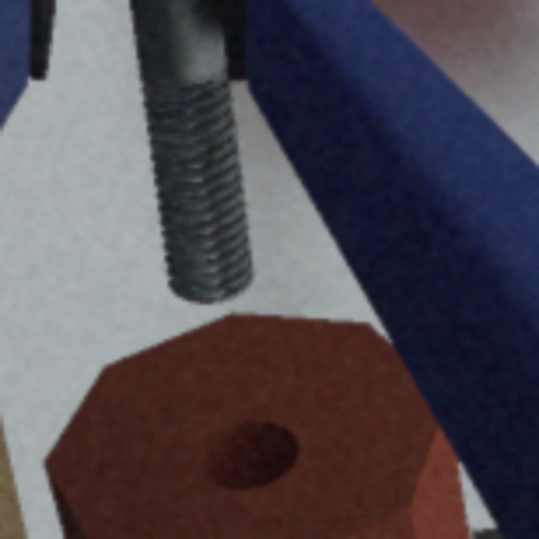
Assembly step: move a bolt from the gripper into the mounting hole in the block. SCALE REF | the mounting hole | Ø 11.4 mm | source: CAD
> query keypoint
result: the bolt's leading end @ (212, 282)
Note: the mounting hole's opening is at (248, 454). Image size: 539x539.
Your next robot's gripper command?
Swing the bolt's back end 4° left, pivoting on its tip. Shift the bolt 8.2 mm towards the camera. Then slide it straight in.
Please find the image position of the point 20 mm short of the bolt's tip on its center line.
(191, 122)
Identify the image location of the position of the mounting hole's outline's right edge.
(298, 444)
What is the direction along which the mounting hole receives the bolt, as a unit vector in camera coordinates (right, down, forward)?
[0.20, 0.91, 0.36]
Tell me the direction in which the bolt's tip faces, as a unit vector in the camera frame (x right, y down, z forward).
[0.13, 0.93, 0.34]
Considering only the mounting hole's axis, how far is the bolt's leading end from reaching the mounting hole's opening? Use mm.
17.7 mm
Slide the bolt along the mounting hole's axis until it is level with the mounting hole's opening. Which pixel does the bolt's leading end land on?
(239, 409)
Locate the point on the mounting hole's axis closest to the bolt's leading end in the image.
(220, 323)
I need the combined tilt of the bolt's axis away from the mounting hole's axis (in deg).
4
